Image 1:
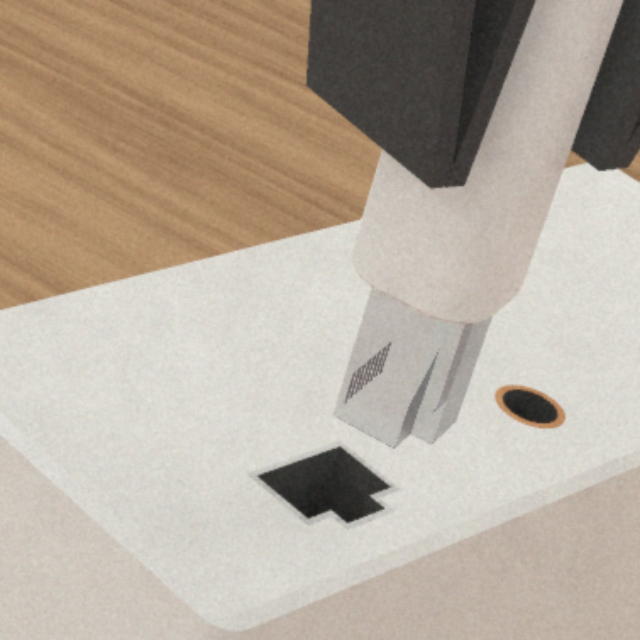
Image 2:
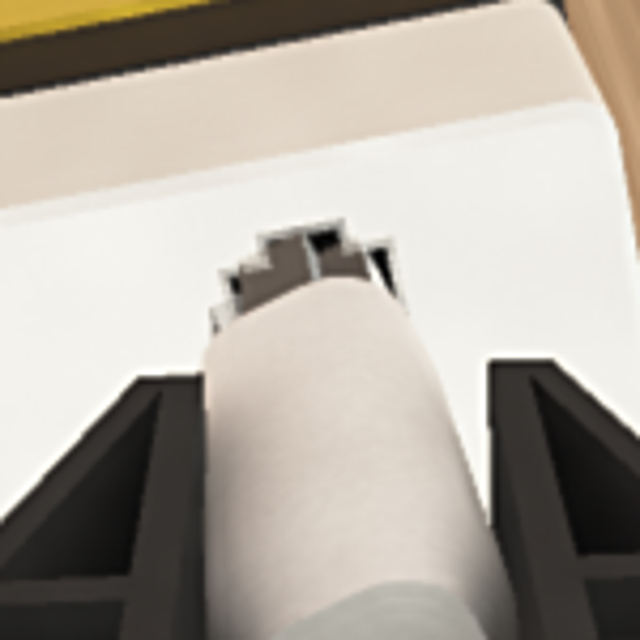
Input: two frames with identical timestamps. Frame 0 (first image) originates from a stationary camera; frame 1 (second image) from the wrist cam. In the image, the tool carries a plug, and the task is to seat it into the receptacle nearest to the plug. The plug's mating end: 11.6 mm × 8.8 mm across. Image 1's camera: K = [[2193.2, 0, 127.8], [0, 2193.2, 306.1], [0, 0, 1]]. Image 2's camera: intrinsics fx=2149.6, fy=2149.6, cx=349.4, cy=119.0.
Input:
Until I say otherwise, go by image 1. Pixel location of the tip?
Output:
x=392, y=407
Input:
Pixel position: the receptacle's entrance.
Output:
x=324, y=481
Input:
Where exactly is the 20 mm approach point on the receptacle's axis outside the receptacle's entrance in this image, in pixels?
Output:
x=386, y=310
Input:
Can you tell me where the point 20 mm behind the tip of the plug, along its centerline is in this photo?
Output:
x=450, y=228
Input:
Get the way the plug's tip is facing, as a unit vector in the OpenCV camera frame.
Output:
[-0.19, 0.81, 0.55]
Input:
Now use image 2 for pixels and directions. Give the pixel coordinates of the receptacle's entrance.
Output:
x=316, y=305
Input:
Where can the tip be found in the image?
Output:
x=304, y=310
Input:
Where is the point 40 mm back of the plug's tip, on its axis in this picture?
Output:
x=355, y=572
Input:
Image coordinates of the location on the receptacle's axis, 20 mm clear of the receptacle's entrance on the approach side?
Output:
x=317, y=411
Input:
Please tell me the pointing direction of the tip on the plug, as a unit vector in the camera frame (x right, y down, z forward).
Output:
[-0.09, -0.26, 0.96]
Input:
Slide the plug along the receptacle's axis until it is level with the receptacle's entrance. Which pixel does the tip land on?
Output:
x=304, y=254
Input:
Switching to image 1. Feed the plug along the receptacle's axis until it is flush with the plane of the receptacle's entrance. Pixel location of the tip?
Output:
x=355, y=506
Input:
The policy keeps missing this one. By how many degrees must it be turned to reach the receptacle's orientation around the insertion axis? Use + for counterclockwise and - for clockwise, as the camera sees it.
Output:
-15°
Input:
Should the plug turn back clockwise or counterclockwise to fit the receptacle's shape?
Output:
clockwise
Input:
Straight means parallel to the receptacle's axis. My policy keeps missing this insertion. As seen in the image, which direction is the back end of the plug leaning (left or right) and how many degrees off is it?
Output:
Left, 2 degrees
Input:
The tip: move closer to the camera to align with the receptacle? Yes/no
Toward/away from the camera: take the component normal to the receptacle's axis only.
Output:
No
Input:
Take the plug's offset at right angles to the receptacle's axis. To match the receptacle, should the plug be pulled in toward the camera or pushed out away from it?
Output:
Pushed out
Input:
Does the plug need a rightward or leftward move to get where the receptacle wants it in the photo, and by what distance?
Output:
Leftward, 3.6 mm
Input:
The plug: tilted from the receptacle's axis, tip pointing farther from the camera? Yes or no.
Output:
Yes
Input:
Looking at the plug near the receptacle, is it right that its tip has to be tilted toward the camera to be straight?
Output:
Yes
